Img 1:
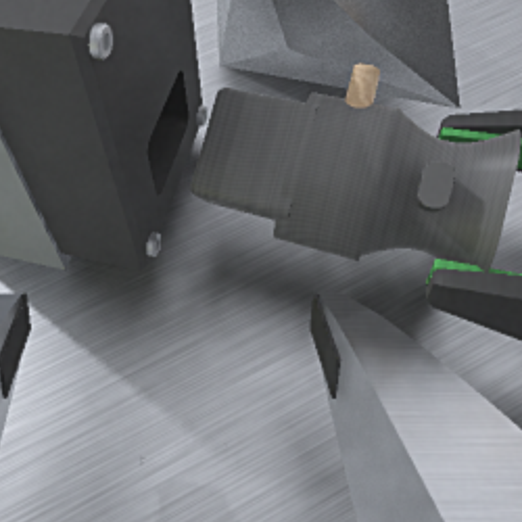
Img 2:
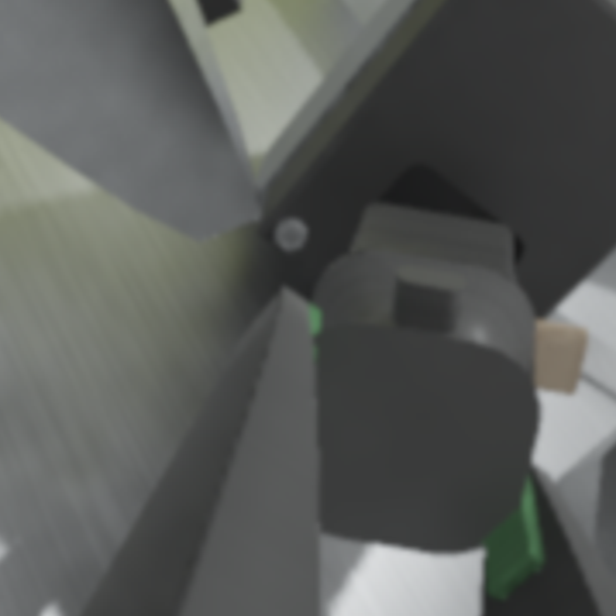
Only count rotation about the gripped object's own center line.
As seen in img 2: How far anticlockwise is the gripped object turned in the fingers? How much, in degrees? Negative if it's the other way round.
+31.0
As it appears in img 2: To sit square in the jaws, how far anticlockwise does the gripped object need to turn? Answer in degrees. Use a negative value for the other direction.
-31.0
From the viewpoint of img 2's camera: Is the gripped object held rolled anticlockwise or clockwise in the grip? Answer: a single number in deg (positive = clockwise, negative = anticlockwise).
-31.0
